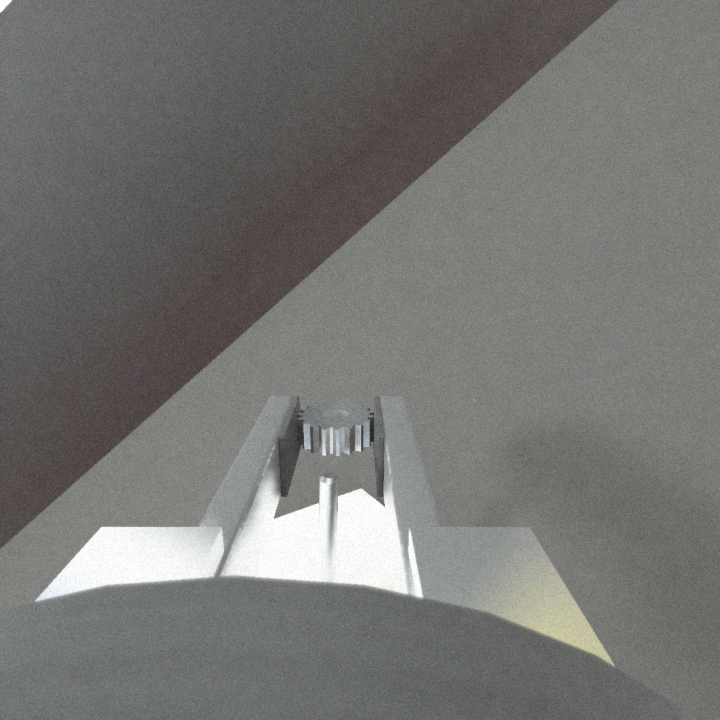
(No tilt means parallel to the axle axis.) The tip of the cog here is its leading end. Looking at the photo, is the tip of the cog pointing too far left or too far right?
It's pointing too far right.
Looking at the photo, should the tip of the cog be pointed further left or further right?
It should be pointed further left.
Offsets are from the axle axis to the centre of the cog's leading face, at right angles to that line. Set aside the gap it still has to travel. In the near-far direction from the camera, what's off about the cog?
It's too far from the camera.
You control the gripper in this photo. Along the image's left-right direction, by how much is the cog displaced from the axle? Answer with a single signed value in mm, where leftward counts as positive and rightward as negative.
-1.8 mm
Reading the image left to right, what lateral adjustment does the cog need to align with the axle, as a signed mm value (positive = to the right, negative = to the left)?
-1.8 mm
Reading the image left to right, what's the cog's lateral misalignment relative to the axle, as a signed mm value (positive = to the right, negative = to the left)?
+1.8 mm
